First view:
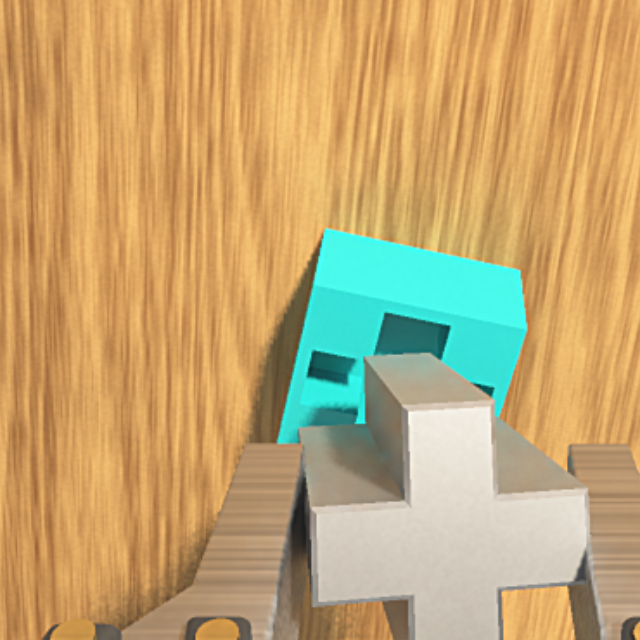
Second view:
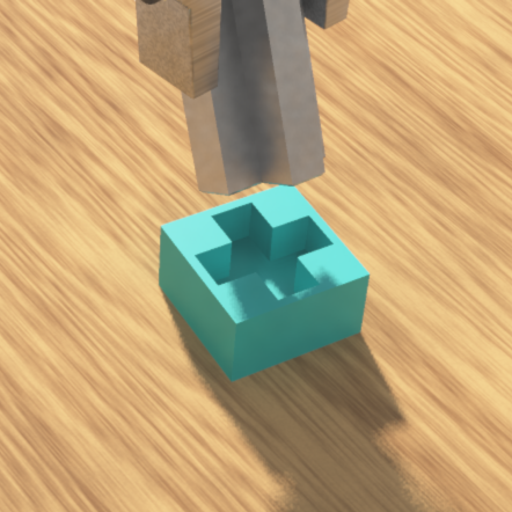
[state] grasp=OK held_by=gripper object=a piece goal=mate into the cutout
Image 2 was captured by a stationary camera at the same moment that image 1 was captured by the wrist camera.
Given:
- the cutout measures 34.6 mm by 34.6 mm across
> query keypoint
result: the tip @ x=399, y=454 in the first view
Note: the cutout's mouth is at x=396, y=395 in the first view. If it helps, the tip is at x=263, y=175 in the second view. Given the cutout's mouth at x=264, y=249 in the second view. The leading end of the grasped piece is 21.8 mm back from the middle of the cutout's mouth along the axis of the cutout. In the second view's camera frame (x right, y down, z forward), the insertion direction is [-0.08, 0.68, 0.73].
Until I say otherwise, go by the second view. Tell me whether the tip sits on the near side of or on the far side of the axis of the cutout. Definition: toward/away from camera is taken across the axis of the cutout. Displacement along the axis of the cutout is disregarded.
Far side
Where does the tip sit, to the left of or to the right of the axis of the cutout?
Left
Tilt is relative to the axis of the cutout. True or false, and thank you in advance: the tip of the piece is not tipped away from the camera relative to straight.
True
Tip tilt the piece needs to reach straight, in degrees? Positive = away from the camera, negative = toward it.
+26°
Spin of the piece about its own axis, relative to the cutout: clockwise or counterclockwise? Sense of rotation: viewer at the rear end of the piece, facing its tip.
Counterclockwise
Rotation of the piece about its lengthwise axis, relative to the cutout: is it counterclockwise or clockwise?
Counterclockwise
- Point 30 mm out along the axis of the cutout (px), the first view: x=389, y=507
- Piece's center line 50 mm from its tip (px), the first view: x=444, y=530
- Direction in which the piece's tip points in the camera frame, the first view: [-0.14, 0.09, 0.99]
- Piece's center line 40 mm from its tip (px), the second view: x=237, y=17
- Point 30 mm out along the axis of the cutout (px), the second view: x=273, y=160
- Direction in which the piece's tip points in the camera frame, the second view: [0.15, 0.93, 0.34]
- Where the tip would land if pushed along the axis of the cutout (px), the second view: x=257, y=239
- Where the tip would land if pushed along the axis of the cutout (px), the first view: x=403, y=378
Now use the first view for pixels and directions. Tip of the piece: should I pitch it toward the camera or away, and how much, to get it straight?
Toward, 29°
